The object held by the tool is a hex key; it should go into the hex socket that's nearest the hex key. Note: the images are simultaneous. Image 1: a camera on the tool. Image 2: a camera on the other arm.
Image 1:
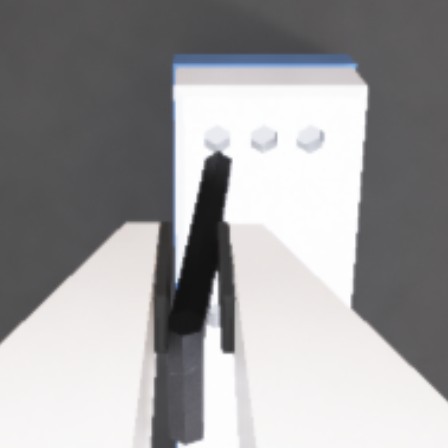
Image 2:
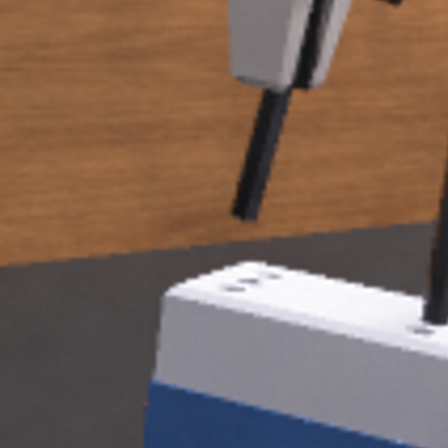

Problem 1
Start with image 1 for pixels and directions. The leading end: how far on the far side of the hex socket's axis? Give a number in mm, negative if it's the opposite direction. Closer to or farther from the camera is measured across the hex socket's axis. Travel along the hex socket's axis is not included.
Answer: 0.6
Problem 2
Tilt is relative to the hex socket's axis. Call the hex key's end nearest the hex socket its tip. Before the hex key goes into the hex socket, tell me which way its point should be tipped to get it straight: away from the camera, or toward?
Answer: Away
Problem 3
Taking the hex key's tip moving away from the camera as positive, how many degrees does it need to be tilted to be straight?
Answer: 10°
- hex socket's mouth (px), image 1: x=217, y=139
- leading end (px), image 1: x=218, y=163
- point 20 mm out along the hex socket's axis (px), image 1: x=219, y=170
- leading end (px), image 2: x=243, y=217
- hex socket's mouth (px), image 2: x=231, y=288
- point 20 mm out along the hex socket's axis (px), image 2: x=244, y=186
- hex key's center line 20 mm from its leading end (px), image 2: x=269, y=119
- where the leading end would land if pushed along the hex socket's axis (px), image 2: x=234, y=288
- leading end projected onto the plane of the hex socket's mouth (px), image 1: x=217, y=142
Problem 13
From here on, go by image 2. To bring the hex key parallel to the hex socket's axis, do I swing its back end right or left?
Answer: left
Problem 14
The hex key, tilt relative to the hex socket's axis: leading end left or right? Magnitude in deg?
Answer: left, 7°
